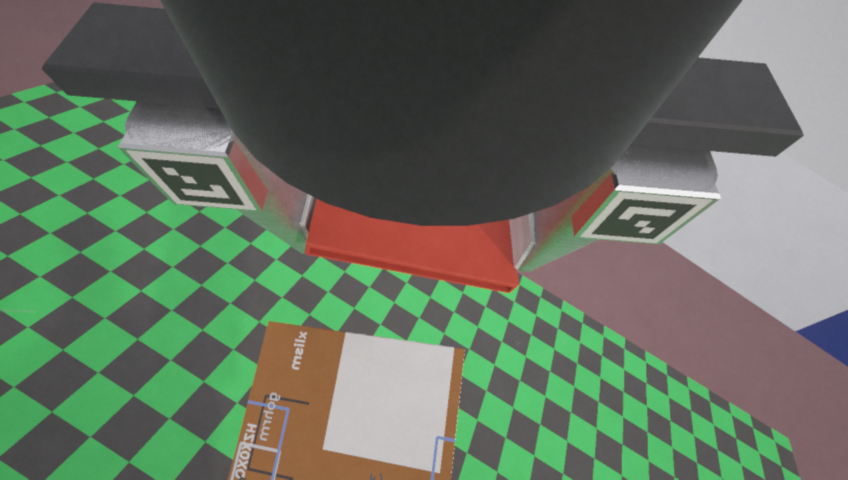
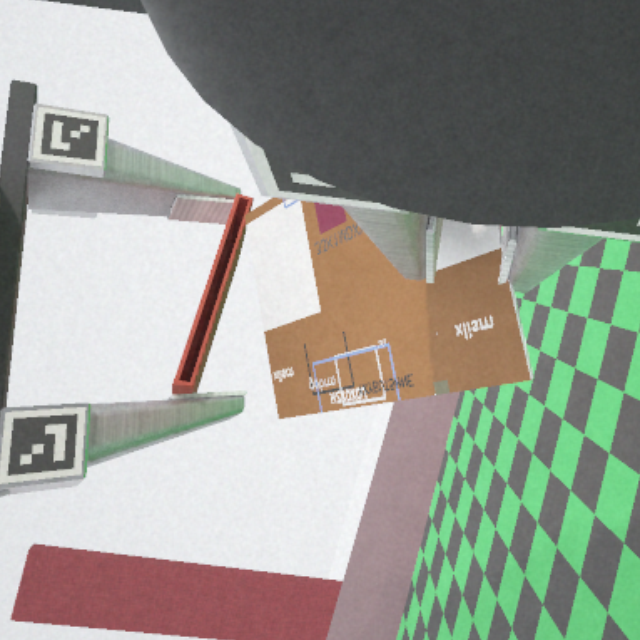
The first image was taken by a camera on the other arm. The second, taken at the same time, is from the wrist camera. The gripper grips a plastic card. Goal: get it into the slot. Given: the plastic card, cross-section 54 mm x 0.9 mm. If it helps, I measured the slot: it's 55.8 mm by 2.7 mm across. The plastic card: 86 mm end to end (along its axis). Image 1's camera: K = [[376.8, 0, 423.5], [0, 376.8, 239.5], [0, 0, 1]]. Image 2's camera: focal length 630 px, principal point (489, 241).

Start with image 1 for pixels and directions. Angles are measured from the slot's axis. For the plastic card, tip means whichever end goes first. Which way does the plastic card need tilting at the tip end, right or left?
Left

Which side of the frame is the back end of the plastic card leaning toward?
Left

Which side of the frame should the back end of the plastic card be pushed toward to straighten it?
Right

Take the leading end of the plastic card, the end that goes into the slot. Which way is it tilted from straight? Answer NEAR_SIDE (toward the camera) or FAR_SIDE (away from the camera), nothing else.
NEAR_SIDE

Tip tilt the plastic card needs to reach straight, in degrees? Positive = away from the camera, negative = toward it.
+20°

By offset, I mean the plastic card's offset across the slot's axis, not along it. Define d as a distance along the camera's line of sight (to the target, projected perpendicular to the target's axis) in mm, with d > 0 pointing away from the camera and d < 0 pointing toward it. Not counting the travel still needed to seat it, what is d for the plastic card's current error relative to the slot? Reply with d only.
10.8

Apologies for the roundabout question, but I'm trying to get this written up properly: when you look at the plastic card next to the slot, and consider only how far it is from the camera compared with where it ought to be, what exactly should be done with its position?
Move it closer to the camera

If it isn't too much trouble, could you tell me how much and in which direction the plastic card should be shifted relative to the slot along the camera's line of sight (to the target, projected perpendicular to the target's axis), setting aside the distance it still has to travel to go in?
10.8 mm toward the camera

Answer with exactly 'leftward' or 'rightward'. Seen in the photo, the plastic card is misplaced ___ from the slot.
leftward

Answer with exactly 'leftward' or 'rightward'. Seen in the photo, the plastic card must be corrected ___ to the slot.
rightward

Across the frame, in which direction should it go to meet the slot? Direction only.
right
